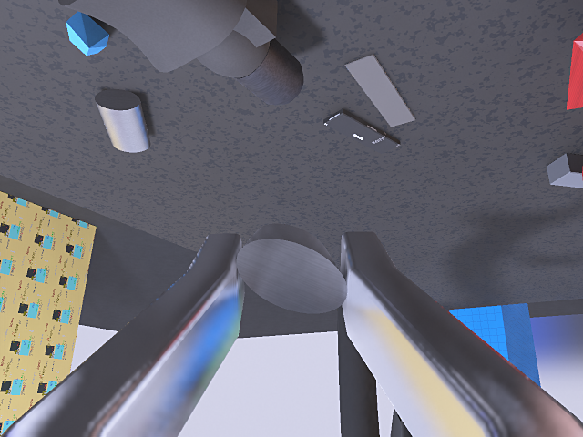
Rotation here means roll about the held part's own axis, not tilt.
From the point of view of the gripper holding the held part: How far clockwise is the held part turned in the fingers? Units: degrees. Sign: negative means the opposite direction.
23
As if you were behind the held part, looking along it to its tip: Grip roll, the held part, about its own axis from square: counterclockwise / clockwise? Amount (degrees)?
Clockwise, 23°
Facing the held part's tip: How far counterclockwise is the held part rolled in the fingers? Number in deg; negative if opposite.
23
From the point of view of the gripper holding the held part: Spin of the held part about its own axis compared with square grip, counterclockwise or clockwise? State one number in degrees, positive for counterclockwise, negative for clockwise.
-23
